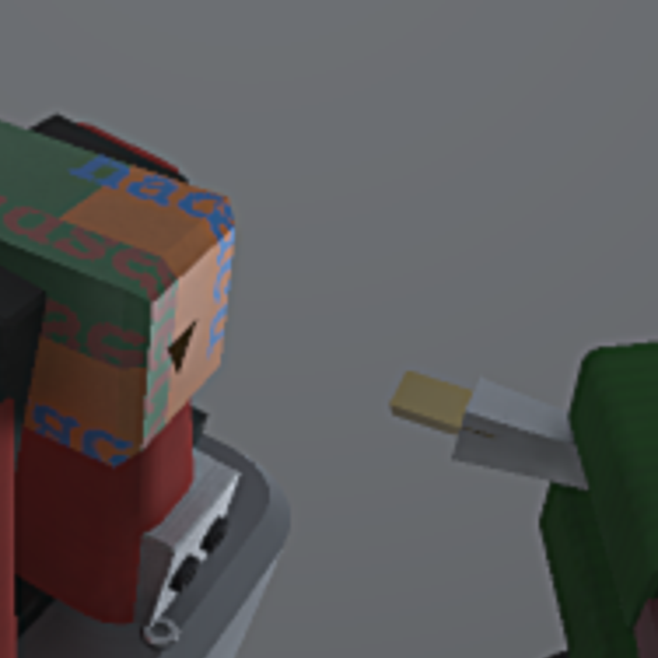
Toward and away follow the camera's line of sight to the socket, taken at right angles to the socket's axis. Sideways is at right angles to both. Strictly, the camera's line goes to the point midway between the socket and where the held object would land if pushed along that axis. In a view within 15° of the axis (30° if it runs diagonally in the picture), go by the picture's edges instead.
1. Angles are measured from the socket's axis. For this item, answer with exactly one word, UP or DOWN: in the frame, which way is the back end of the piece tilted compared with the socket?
DOWN
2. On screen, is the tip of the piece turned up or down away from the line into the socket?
up
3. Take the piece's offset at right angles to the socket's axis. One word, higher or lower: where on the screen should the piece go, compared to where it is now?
lower
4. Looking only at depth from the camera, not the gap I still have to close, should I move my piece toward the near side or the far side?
Toward the near side.
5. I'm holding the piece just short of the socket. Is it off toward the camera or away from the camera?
It's off away from the camera.
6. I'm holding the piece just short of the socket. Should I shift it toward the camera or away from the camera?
I should shift it toward the camera.
